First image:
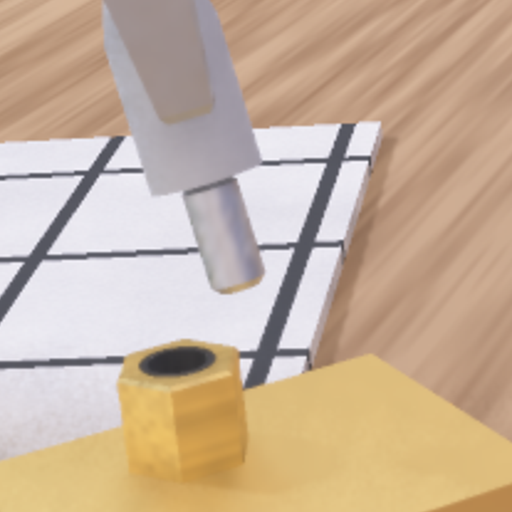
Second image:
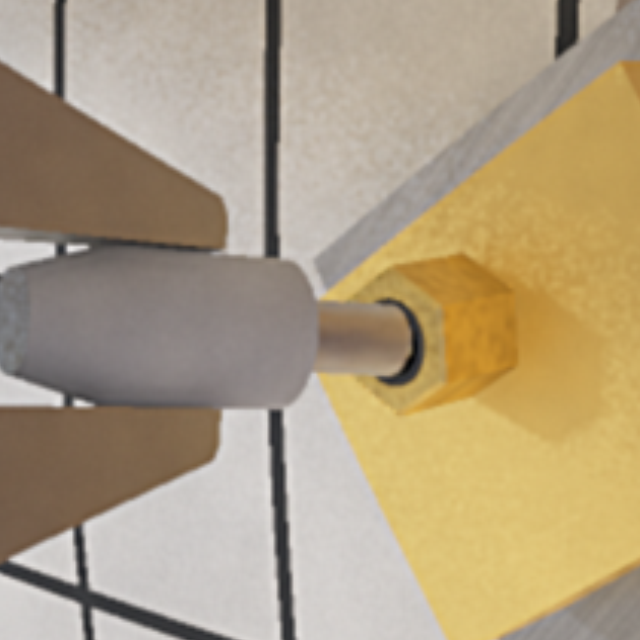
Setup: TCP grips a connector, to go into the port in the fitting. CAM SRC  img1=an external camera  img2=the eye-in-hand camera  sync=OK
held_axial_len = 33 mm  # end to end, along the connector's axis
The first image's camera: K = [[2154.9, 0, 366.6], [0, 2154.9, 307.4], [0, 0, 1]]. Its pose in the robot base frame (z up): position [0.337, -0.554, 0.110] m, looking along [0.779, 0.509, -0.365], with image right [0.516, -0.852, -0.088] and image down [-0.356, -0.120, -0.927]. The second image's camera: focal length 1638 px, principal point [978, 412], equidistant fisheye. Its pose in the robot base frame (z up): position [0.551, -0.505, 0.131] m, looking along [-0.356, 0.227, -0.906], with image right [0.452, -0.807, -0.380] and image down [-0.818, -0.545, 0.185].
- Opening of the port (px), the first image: [177, 361]
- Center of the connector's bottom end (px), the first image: [240, 288]
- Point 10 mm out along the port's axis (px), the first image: [164, 265]
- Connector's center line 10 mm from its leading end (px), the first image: [210, 188]
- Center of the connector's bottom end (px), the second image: [397, 340]
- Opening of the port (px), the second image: [391, 342]
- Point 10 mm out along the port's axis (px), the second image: [307, 362]
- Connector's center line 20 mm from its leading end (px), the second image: [172, 328]
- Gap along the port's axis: 6.5 mm
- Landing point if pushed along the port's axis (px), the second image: [451, 328]
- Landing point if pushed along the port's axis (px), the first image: [248, 351]

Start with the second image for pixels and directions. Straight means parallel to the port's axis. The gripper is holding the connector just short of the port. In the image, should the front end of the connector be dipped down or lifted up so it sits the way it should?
up

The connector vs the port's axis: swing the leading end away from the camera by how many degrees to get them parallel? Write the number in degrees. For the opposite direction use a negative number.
+10

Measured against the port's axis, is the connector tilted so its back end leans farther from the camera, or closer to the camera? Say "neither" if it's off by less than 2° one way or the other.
Farther

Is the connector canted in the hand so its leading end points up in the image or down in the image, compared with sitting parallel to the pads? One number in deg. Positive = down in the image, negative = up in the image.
0

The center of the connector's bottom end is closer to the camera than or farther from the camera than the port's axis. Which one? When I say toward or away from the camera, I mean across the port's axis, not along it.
Closer

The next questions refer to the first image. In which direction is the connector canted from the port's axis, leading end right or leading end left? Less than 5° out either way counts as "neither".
Right

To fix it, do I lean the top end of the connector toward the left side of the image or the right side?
Right side
